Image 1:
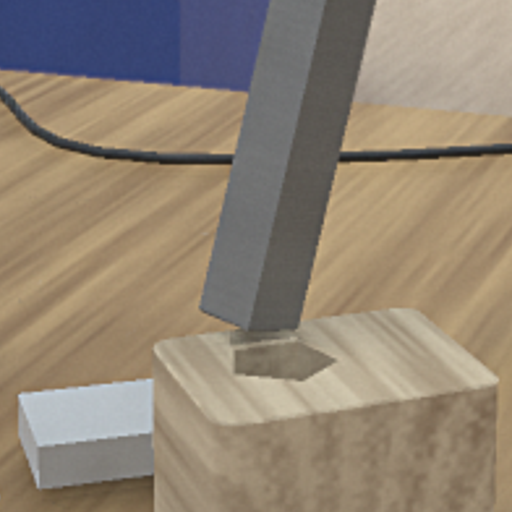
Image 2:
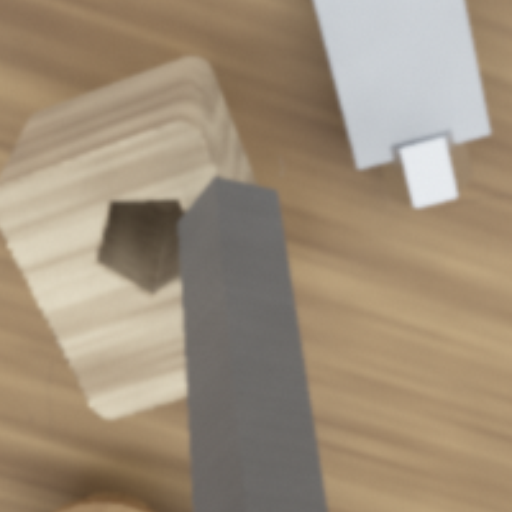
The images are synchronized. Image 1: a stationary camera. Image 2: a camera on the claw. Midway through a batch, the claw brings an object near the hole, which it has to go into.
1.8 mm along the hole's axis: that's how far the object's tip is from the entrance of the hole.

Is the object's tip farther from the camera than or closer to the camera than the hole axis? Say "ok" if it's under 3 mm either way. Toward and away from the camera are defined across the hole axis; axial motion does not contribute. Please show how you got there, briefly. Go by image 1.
Image 1: tip at (247,317), hole at (281,358)
Image 2: tip at (232,216), hole at (148,245)
Let g be the gap along the axis, d the offset away from image 1's camera, and s the offset to the right in image 1
s ≈ -5.8 mm
In image 1 it looks 7.2 mm out along the axis: 0.93 g + 0.37 d = 7.2
In image 2 it looks 13.1 mm across the axis (right is positive): 0.97 d + 0.24 s = 13.1
Solving: g = 1.8 mm, d = 14.9 mm
Final answer: Farther
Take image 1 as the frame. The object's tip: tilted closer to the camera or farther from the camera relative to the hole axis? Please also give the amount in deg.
5° closer
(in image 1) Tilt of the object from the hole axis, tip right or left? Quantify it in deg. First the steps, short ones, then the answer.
Tip at (247,317)
50 mm back along its center line: (312,45)
If it were straight, that would be at (248,42)
The difference has a component of 63.4 px right
At about 5.81 px/mm, that's 63.4 / 5.81 = 10.9 mm
Its rear end leans asin(10.9 / 50) = 13° that way, so its tip points left
Final answer: 13° left
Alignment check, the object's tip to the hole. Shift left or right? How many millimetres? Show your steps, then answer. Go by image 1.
Tip at (247,317), hole at (281,358)
Gap along the axis ≈ 1.8 mm
Pushed straight in, it lands at (247,327)
Its miss has a component of 33.5 px left
Scale that way ≈ 5.79 px/mm
Offset = 33.5 / 5.79 = 5.8 mm
Final answer: 5.8 mm right
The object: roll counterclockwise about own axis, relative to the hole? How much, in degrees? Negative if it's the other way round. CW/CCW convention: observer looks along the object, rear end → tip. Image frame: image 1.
-20
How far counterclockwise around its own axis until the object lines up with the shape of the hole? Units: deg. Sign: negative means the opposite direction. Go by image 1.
20
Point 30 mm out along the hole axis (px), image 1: (282,189)
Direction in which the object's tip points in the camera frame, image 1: [-0.24, 0.97, 0.11]
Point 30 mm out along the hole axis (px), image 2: (131,325)
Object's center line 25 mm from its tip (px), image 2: (242,310)
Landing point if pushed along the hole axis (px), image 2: (232,212)
